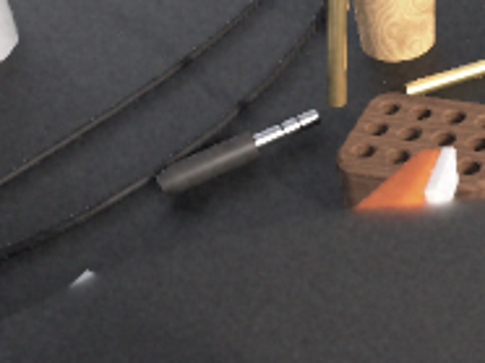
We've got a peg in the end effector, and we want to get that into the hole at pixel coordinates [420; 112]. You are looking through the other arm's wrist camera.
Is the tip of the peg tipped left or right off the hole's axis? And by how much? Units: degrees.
left, 8 deg
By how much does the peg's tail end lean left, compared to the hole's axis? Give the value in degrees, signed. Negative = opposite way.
-8
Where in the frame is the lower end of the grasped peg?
(336,101)
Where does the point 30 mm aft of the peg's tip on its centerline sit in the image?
(337,25)
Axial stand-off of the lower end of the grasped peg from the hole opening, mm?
6.6 mm
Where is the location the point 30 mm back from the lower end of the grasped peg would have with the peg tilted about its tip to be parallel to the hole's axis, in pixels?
(324,27)
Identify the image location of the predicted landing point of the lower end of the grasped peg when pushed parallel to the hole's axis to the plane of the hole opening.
(339,116)
